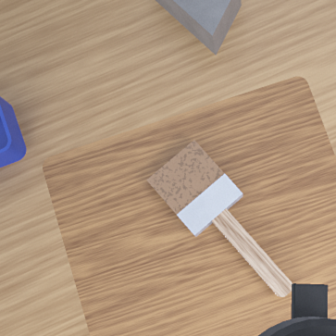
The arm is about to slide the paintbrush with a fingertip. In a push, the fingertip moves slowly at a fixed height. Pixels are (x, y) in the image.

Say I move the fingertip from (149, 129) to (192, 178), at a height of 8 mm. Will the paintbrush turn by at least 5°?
No
